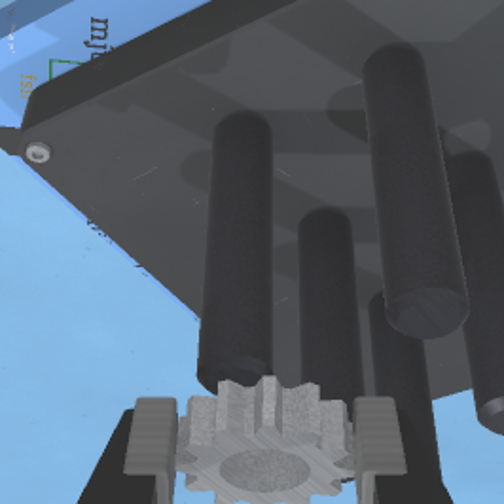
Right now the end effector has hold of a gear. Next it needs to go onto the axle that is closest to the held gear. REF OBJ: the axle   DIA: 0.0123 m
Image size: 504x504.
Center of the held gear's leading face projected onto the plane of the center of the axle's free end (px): [265, 389]
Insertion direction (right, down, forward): [0.01, -0.66, 0.75]

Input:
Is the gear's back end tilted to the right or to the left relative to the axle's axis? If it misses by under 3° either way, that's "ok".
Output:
ok

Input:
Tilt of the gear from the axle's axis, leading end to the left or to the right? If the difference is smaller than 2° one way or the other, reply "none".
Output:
none
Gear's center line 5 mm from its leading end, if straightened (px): [265, 453]
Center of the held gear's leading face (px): [265, 422]
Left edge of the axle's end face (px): [205, 383]
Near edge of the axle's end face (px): [234, 368]
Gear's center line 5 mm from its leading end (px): [265, 453]
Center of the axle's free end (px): [234, 384]

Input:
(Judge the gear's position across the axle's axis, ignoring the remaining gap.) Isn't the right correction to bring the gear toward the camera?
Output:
Yes
